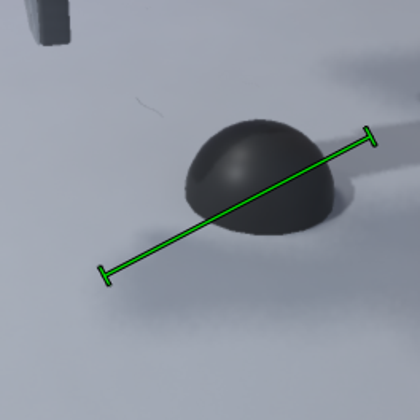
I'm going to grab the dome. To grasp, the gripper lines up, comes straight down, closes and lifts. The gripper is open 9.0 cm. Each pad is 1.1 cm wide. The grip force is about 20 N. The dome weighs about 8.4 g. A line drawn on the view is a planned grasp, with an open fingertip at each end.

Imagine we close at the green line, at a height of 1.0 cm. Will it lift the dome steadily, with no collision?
No.
